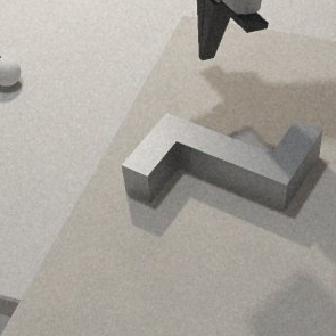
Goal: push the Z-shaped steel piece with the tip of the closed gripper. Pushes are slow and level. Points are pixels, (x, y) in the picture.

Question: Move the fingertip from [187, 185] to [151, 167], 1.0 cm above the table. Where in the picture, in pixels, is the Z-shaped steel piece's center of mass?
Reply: [223, 160]

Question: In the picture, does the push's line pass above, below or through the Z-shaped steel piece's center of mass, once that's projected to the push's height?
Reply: Below it

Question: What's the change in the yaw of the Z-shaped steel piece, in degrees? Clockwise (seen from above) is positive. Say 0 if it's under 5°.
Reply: 9
